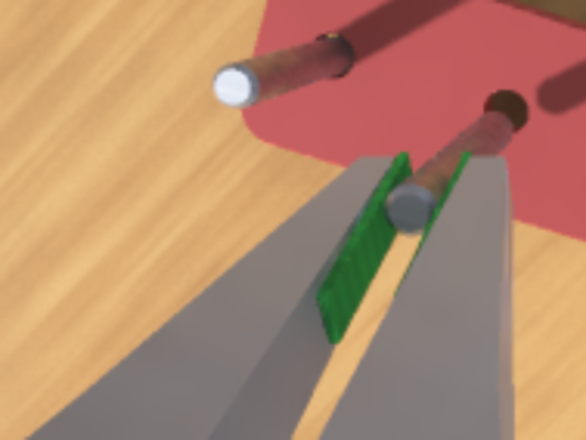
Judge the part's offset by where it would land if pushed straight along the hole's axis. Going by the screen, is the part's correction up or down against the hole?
The correction is up on the screen.

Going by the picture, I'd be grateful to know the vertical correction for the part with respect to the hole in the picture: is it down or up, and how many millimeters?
Up, 2 mm

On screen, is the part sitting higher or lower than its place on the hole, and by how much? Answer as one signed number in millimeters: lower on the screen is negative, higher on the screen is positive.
-2 mm

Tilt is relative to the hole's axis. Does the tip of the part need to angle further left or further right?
Further right

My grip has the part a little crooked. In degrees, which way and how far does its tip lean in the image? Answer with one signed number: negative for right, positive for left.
2°
